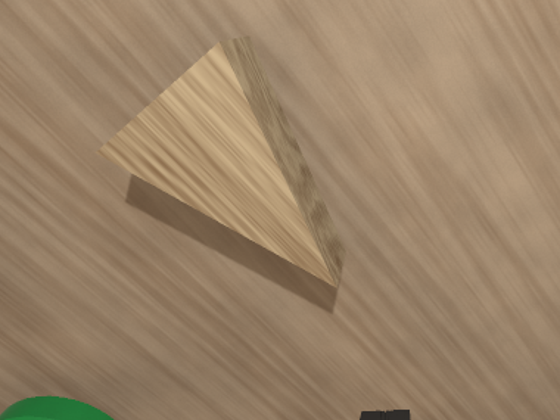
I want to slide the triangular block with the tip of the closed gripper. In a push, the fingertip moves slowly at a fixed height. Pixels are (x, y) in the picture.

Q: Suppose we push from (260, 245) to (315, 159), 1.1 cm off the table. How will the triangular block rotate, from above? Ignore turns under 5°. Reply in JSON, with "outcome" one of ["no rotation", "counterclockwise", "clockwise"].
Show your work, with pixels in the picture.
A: In the picture, it goes mostly up.
The center of mass is at (237, 157). Projected to the push's height, it's at (242, 153).
The push's line passes right of the center of mass.
Pushing up, right of the center of mass, turns it counterclockwise.
Answer: {"outcome": "counterclockwise"}
